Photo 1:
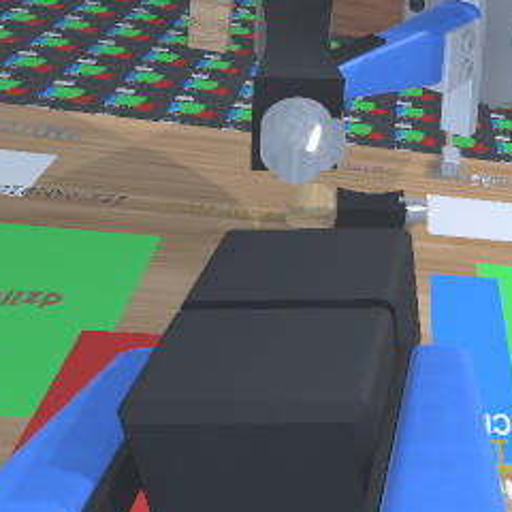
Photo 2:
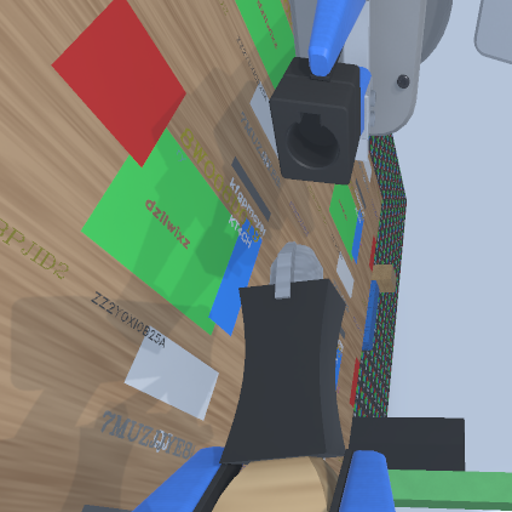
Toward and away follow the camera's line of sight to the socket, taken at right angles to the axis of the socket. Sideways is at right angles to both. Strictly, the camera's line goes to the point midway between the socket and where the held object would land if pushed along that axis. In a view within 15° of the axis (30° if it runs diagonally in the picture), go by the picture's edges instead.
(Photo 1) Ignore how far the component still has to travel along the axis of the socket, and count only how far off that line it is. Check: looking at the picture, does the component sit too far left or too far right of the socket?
Too far left
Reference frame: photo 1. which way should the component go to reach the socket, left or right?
right
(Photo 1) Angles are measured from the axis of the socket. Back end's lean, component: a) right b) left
b
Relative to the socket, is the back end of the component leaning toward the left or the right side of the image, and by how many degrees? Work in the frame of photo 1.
Toward the left side, 17.5 degrees
